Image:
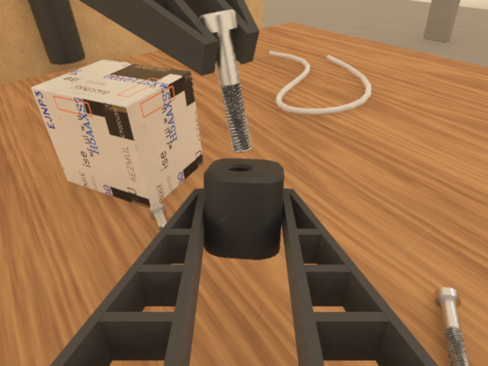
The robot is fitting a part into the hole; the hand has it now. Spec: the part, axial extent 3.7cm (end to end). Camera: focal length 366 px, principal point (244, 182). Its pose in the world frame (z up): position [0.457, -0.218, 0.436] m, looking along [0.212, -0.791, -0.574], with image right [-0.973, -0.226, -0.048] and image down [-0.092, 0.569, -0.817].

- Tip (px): (242, 149)
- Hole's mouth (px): (238, 167)
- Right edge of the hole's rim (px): (250, 167)
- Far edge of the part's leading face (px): (242, 145)
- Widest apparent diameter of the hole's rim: 23 px
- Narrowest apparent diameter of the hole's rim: 6 px
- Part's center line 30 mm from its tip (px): (222, 43)
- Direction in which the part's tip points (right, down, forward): [0.17, 0.88, 0.44]
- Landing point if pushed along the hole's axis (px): (241, 168)

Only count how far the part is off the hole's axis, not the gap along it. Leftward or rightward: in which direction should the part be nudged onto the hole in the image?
Leftward

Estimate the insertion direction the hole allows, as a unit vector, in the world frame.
[0.00, 0.32, -0.95]

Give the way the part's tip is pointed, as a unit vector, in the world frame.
[-0.16, 0.12, -0.98]

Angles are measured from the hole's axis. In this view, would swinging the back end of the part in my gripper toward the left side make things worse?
Yes

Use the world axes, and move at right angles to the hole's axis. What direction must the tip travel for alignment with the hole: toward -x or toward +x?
+x

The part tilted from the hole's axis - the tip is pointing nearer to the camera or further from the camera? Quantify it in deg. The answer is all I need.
Further, 9°

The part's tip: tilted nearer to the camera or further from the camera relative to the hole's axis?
Further

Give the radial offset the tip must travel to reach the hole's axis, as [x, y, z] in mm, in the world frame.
[1.0, -0.2, -0.1]
